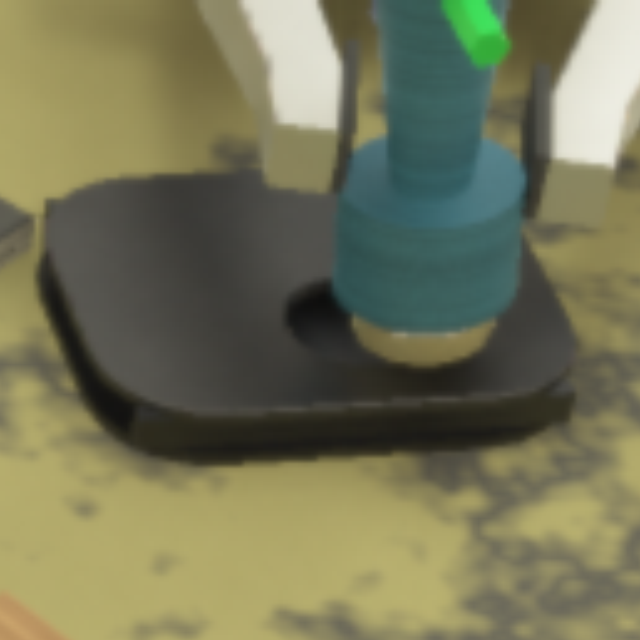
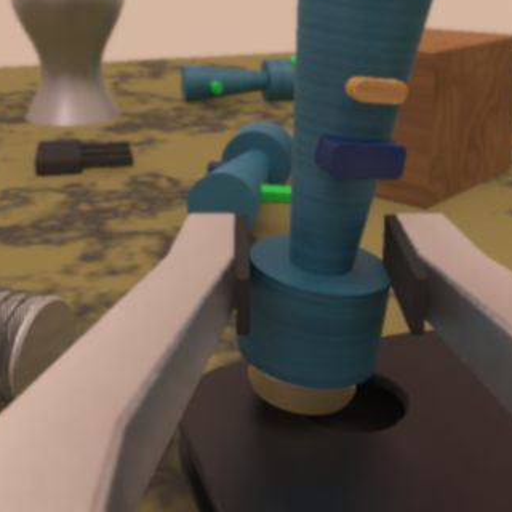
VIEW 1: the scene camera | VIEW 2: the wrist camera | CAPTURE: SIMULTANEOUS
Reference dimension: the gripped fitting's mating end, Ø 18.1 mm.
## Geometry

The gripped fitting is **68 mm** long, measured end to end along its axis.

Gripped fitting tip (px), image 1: x=422, y=326
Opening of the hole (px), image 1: x=356, y=321
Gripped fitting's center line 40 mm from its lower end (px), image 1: x=438, y=58
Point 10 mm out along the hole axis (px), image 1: x=369, y=257
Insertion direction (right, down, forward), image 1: [-0.05, 0.71, 0.71]
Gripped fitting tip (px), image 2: x=300, y=384
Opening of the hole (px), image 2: x=350, y=397
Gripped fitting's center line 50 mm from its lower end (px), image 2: x=347, y=99
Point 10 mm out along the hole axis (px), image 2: x=352, y=343
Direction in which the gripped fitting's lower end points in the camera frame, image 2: [-0.13, 0.96, 0.23]
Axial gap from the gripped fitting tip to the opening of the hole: 1.6 mm
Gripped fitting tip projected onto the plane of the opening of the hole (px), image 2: x=300, y=392
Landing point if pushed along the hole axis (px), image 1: x=419, y=336
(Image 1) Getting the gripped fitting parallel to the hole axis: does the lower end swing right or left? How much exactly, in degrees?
Left, 7 deg
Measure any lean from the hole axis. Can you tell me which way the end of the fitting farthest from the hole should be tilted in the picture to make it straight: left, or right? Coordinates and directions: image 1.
Right
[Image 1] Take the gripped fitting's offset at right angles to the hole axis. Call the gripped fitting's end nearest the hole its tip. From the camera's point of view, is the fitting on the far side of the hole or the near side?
The near side
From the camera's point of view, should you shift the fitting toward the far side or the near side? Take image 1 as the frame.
The far side
